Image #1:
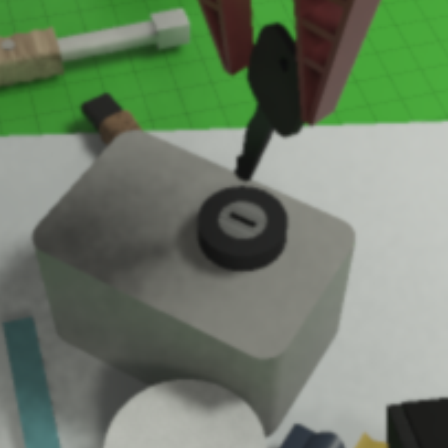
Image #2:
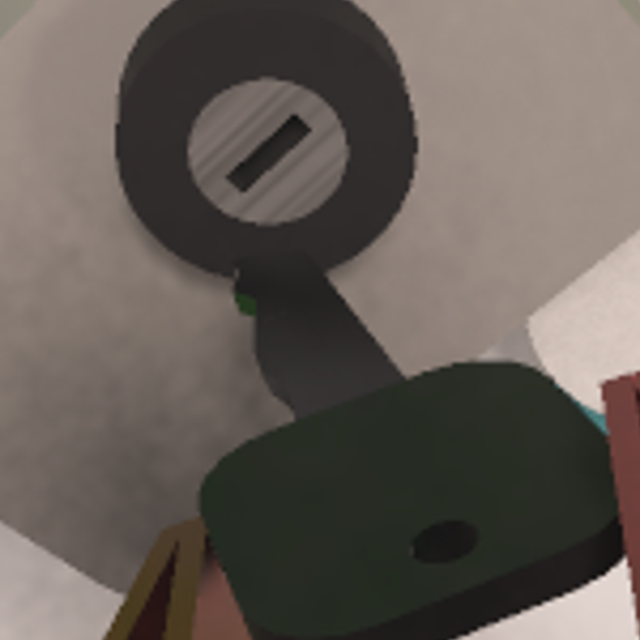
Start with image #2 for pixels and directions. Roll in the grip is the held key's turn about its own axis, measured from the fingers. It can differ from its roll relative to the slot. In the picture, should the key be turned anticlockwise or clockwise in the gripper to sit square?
anticlockwise

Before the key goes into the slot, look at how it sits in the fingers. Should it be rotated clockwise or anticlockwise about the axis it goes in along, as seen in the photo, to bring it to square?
It should be rotated anticlockwise.

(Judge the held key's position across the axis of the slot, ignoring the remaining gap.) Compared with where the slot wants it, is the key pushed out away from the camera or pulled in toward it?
Pushed out

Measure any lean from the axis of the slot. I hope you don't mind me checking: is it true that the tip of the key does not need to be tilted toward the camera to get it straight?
No

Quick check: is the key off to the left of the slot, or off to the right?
It's off to the left.

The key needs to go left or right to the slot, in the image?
Right

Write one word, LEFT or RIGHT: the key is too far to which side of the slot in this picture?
LEFT

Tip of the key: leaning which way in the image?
Left

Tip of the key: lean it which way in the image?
Right

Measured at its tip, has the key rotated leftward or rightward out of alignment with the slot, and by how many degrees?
Leftward, 12.0°

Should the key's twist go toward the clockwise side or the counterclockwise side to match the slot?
counterclockwise

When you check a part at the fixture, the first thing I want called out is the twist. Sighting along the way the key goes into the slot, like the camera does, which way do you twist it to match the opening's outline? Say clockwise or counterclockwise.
counterclockwise

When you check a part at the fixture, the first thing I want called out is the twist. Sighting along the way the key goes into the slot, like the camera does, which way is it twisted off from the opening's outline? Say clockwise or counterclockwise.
clockwise
